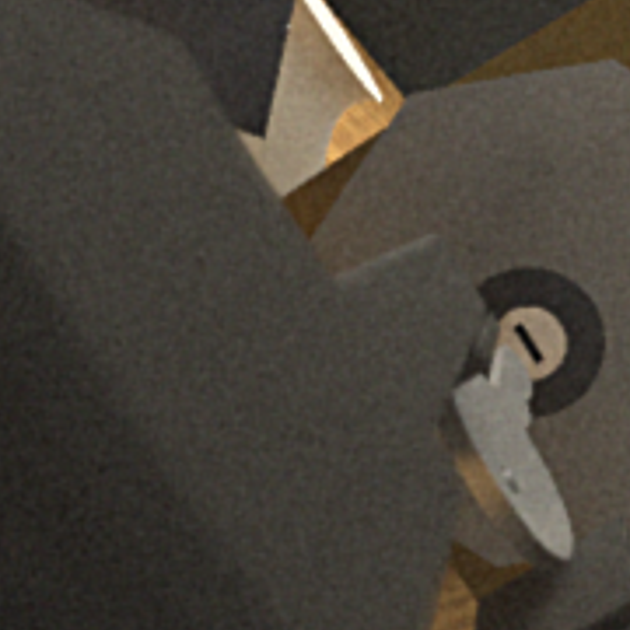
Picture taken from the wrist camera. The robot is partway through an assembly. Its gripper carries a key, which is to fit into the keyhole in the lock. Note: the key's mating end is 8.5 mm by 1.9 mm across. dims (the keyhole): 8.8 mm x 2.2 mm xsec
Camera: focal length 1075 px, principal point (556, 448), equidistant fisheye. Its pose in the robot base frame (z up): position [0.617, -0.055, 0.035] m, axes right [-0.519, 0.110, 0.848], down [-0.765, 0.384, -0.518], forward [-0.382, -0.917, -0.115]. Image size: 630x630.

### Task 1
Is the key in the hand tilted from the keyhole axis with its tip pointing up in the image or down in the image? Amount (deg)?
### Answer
6° up

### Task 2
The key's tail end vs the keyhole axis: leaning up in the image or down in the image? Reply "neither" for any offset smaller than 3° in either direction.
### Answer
down

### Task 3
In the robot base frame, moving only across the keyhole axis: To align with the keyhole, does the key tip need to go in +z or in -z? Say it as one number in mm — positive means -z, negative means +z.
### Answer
0

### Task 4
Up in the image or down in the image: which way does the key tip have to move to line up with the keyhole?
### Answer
down

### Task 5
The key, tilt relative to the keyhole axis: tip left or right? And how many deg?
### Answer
1° right

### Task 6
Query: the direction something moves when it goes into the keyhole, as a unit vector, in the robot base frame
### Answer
[-0.18, -0.98, 0.00]

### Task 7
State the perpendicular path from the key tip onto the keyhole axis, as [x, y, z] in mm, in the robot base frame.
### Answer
[-3.2, 0.6, -0.2]

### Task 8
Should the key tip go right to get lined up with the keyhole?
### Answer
yes

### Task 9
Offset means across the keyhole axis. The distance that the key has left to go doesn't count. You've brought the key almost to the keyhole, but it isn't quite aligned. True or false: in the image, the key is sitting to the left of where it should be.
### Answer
True

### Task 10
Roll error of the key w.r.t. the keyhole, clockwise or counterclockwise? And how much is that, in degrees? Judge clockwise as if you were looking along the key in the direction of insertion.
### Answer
0°

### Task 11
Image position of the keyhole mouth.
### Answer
(528, 343)

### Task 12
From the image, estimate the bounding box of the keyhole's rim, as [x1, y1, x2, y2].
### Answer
[512, 322, 545, 365]

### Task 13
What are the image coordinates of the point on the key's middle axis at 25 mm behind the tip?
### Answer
(509, 412)

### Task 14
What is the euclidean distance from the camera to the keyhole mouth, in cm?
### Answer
21.2 cm

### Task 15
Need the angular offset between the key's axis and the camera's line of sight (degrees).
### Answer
16

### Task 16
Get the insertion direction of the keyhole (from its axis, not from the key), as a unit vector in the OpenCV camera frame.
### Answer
[-0.02, -0.24, 0.97]

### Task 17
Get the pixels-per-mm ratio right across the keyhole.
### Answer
5.1

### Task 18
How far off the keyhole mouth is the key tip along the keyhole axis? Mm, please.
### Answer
Hard to tell from nearly end-on: roughly 35 to 57 mm. A look from the side would settle it.

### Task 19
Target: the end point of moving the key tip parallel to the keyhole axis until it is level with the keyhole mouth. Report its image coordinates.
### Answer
(520, 329)

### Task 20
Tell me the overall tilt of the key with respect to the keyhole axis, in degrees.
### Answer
6
